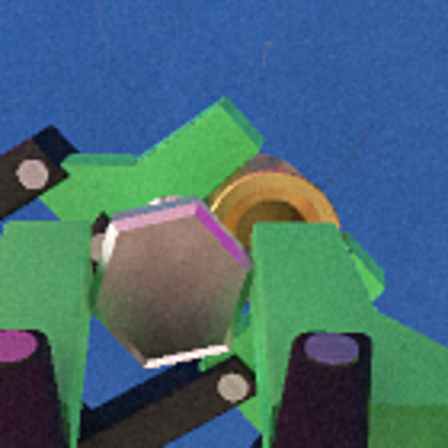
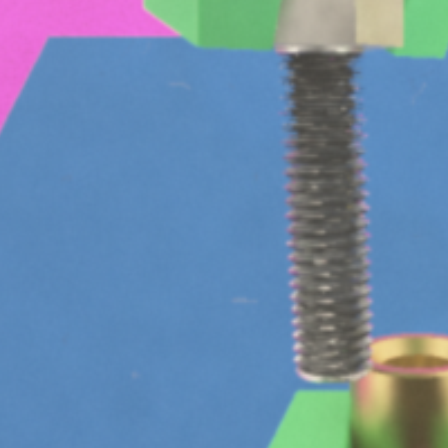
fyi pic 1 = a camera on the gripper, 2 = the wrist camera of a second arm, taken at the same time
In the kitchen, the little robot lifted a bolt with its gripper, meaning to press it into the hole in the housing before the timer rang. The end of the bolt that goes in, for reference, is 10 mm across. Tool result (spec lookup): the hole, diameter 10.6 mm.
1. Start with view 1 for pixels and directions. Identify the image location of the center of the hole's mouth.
(273, 238)
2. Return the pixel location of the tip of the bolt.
(171, 229)
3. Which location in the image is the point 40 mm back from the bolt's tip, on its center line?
(171, 278)
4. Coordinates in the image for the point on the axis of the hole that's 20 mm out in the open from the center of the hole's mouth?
(286, 261)
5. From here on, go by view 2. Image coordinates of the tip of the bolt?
(334, 371)
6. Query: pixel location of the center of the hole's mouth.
(418, 351)
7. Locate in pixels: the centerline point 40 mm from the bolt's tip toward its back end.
(318, 15)
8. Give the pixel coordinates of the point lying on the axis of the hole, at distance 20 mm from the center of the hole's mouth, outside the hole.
(418, 201)
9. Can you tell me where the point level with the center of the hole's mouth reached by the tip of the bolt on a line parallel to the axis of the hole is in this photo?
(334, 374)
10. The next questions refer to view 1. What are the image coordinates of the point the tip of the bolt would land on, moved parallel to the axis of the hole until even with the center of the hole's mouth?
(171, 229)
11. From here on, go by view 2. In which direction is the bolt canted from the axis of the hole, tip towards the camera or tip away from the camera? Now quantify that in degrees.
0 deg
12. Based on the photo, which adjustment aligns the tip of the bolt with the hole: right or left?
right
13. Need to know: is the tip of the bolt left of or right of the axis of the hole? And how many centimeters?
left, 1.1 cm
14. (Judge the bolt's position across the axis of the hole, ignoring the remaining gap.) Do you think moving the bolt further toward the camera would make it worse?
Yes
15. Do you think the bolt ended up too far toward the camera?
Yes
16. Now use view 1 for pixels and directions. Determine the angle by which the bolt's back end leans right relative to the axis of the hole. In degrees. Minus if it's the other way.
0
